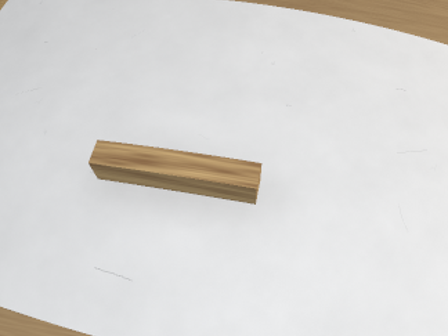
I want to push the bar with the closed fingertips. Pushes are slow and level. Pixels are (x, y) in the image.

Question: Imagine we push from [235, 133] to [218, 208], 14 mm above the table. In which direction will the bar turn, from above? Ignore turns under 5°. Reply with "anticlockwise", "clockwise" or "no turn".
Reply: clockwise
